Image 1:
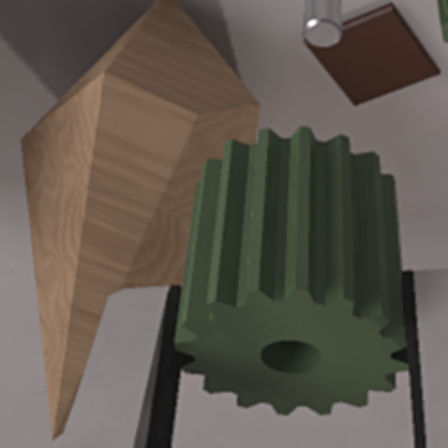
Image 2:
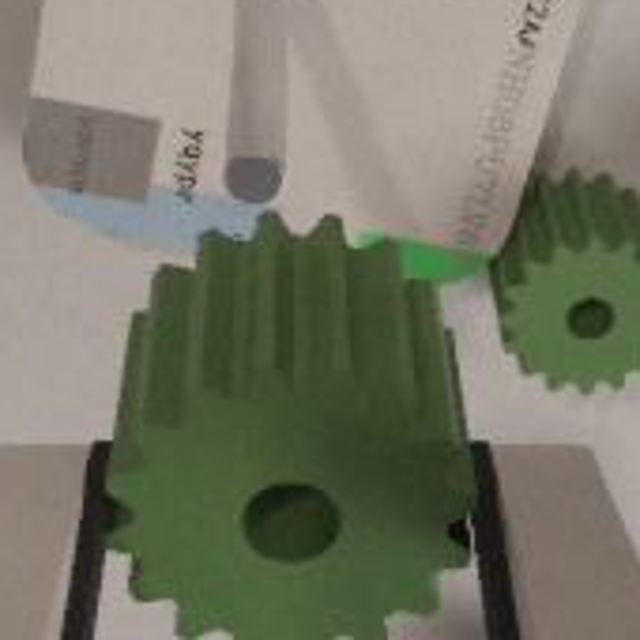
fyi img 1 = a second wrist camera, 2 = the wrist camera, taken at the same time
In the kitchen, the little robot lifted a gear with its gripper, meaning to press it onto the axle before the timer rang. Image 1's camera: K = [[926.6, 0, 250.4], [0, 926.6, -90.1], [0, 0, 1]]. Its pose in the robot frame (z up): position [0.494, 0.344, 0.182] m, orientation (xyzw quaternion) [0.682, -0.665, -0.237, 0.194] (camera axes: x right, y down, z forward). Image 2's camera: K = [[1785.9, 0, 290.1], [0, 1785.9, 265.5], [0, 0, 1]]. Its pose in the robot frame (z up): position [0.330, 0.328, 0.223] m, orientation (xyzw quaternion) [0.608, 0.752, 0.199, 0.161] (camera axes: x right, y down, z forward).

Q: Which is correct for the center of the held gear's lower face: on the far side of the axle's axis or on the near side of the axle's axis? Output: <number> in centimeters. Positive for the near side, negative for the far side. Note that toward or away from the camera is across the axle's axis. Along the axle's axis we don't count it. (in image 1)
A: 0.0
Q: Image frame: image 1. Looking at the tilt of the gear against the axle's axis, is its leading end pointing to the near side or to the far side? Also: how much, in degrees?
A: 0 deg
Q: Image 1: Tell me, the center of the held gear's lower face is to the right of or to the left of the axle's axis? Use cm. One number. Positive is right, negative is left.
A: -0.3
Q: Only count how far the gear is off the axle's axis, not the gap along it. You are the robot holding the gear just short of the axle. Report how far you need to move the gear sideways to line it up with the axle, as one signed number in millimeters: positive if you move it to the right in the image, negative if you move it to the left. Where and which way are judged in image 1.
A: +3 mm
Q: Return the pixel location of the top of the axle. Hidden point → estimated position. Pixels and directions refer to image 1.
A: (322, 34)
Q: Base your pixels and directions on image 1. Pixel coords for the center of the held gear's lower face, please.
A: (296, 194)
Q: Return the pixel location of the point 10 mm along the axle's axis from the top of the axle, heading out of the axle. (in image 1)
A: (322, 84)
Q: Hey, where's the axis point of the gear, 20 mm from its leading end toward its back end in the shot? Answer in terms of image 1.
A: (291, 353)
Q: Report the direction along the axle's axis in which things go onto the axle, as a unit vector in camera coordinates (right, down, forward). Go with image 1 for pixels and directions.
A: [0.06, -0.58, 0.81]
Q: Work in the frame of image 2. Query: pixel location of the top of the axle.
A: (255, 180)
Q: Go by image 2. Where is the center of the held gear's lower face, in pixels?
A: (290, 354)
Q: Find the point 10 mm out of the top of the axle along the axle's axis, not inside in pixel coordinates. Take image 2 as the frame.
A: (252, 234)
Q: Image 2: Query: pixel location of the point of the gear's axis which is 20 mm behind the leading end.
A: (290, 519)
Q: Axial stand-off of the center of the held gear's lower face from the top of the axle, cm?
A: 2.8 cm
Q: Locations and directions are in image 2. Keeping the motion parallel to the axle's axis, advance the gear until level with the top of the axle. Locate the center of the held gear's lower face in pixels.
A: (290, 183)
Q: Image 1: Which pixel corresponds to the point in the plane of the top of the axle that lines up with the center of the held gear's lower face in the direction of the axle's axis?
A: (301, 35)
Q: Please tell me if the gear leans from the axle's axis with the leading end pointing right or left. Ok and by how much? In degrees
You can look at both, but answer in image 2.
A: 0 deg
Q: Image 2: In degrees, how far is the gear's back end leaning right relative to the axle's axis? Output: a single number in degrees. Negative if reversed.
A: 0
